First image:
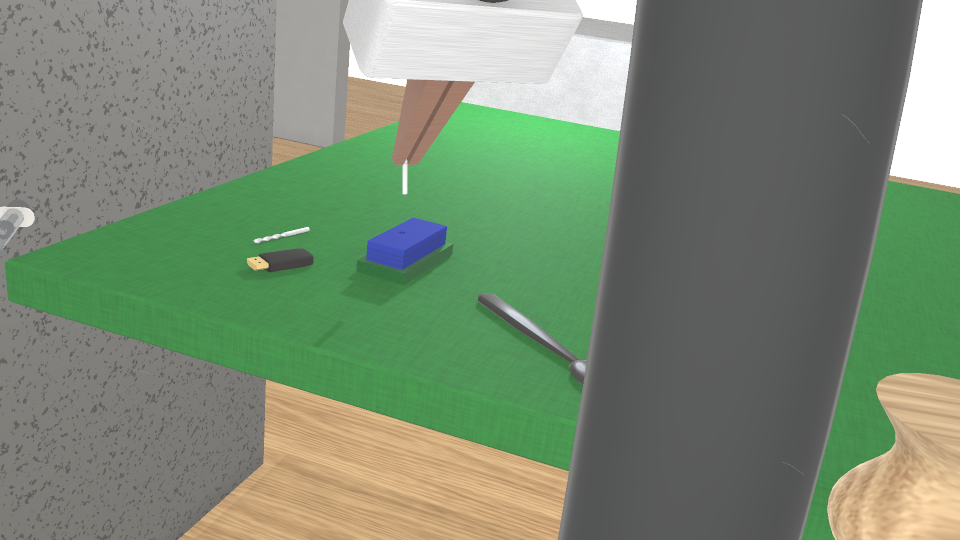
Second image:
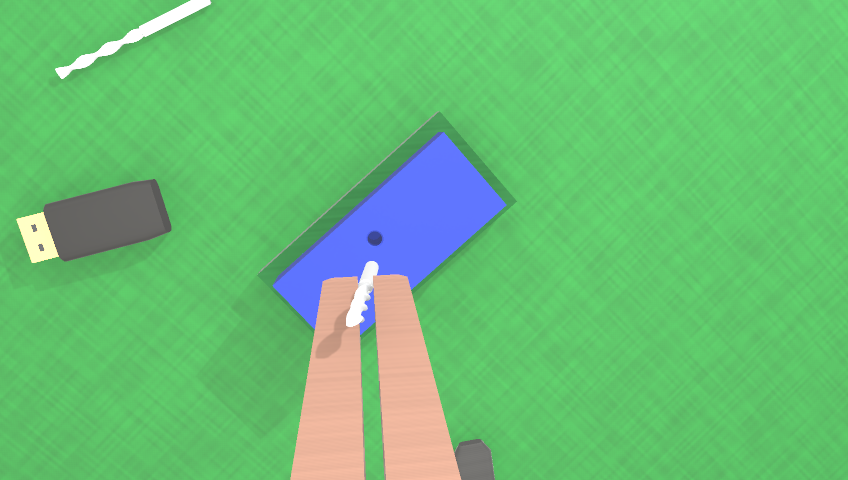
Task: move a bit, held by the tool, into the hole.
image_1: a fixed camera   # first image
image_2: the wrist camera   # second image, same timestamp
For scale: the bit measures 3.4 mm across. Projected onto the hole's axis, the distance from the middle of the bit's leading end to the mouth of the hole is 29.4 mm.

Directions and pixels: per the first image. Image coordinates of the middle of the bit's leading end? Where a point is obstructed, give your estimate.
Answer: (404, 193)

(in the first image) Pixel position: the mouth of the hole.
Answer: (402, 232)

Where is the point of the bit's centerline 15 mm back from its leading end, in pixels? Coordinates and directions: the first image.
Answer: (405, 173)

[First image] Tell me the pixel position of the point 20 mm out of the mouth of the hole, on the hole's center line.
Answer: (404, 205)

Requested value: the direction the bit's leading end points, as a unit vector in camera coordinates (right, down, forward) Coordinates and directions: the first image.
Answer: [-0.04, 0.92, 0.40]

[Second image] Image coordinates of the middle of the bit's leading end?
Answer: (371, 267)

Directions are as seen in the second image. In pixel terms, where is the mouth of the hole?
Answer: (374, 239)

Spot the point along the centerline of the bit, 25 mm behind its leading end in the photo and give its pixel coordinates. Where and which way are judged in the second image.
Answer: (364, 289)

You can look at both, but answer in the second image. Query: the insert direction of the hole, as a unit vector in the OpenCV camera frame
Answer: [-0.09, -0.15, 0.98]

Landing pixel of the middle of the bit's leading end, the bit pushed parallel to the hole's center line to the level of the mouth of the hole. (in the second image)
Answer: (369, 247)

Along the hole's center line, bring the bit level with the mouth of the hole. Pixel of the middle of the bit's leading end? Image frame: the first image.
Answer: (401, 233)

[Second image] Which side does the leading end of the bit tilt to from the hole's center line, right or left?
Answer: Right

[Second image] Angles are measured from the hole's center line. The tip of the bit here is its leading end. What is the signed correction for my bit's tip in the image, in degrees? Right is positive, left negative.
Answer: -5°

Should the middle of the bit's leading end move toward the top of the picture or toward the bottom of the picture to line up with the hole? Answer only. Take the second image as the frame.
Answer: Up

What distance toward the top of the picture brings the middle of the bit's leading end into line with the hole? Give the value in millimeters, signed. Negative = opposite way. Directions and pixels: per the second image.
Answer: 2.6

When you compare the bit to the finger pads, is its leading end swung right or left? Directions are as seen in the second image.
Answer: Right
